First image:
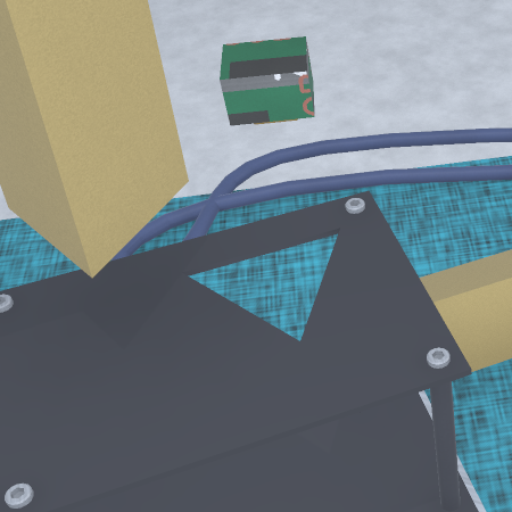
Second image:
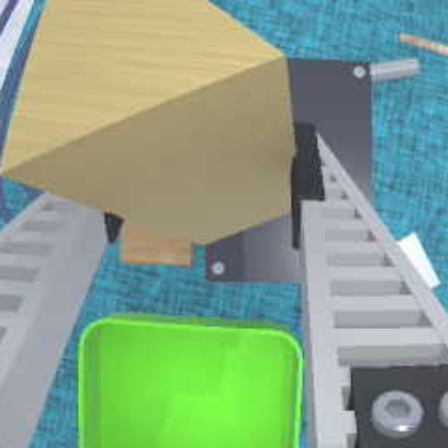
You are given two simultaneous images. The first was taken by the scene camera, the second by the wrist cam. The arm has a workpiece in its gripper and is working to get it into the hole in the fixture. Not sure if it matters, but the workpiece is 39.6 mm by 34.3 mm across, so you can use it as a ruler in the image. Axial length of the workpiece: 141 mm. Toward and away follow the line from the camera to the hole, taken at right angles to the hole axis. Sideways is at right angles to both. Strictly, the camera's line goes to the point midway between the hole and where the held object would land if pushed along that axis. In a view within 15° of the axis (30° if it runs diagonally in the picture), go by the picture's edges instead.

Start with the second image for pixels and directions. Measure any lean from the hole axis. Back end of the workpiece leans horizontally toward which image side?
Left

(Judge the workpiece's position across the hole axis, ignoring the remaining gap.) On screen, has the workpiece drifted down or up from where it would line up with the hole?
Down

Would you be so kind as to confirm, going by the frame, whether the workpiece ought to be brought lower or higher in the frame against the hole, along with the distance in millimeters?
Higher, 33.5 mm

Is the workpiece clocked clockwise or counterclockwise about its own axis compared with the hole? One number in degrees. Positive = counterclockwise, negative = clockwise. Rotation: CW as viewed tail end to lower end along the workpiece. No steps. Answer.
-8

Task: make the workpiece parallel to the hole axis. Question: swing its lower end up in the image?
yes

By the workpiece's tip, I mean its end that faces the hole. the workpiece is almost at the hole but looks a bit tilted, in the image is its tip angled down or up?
its tip is angled down.

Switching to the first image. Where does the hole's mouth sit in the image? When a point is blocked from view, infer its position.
(274, 278)

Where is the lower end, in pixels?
(97, 220)

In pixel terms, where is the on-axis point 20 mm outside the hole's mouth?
(259, 212)

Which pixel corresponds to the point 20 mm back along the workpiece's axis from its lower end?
(73, 138)

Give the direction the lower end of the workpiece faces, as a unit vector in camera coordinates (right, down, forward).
[0.03, 0.81, 0.58]

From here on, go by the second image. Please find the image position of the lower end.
(241, 198)

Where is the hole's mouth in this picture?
(264, 126)

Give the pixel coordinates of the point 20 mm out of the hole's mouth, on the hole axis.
(265, 114)

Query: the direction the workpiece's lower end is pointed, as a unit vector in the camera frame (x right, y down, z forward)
[0.05, 0.17, 0.98]

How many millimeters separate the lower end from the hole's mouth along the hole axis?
23.4 mm

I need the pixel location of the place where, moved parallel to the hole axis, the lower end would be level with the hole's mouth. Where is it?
(242, 203)

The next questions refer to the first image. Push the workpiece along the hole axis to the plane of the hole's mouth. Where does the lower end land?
(126, 297)
